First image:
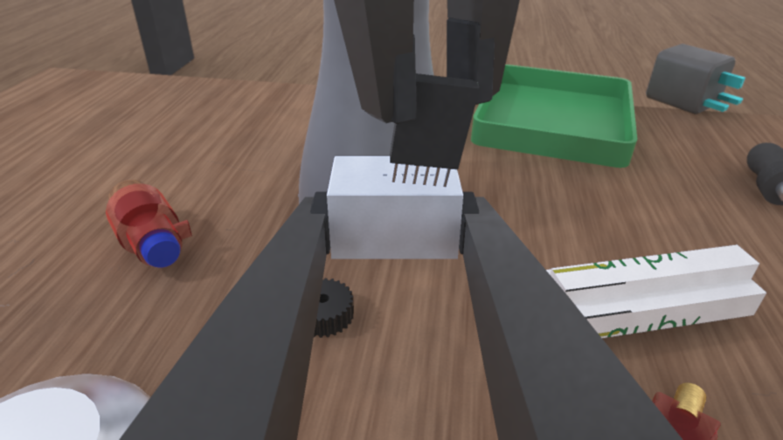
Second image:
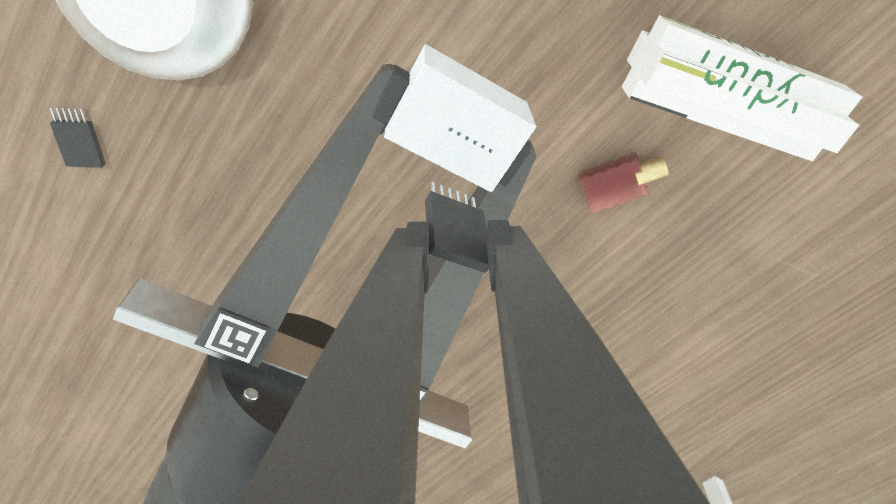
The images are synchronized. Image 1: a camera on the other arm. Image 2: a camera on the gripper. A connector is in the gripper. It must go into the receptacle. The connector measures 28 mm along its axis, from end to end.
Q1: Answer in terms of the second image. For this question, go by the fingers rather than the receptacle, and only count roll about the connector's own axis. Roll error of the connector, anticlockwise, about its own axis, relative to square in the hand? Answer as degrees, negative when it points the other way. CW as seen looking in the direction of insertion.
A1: -29
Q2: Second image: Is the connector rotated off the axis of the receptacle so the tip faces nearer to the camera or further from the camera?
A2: nearer
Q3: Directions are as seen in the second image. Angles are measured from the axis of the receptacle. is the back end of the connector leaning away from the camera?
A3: yes
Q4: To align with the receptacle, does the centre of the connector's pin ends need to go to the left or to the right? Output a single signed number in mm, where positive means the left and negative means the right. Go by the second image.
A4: -6
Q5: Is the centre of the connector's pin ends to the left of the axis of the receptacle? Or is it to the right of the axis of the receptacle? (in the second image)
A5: left
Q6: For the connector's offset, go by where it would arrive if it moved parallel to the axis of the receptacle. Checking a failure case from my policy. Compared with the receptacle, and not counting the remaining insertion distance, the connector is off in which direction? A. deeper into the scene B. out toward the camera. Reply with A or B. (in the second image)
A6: A
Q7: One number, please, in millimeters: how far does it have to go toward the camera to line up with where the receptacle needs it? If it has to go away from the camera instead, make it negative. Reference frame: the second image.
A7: +12 mm
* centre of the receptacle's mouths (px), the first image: (408, 174)
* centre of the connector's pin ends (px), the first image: (419, 183)
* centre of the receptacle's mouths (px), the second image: (471, 140)
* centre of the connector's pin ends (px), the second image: (452, 190)
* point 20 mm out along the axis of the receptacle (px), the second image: (475, 172)
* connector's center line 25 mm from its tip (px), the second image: (460, 253)
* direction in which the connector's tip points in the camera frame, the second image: [-0.06, -0.69, 0.72]
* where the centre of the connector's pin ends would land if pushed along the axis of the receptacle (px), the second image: (452, 183)
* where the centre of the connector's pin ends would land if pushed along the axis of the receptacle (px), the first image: (418, 200)
